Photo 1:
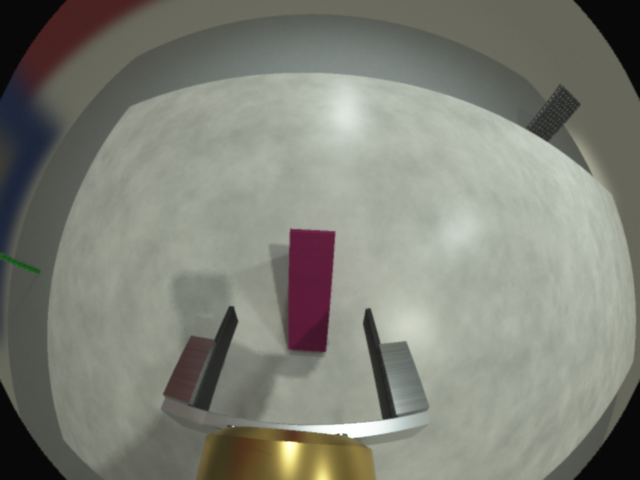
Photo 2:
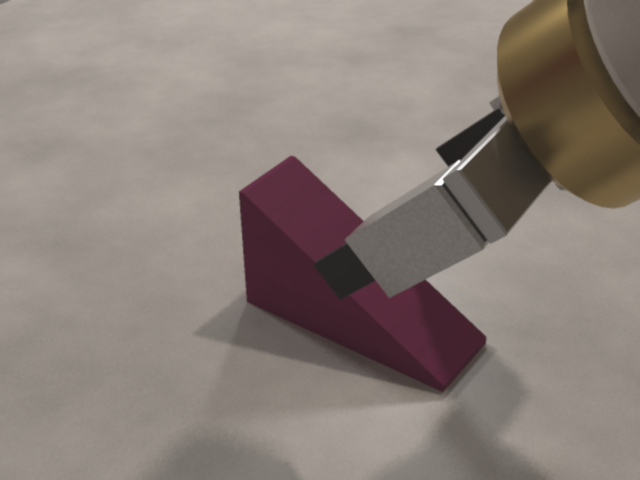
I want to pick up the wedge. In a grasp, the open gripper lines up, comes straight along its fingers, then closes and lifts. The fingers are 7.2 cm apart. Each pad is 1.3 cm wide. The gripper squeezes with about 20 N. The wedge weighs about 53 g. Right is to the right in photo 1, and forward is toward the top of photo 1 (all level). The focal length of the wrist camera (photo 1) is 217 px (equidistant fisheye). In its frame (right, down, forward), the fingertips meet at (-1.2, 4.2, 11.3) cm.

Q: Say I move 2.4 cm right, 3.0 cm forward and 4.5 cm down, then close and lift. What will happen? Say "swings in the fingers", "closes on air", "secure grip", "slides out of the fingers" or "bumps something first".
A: secure grip

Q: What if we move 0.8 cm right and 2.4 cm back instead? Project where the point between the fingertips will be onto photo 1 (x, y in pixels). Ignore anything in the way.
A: (312, 359)

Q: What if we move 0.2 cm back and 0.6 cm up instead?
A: (297, 321)
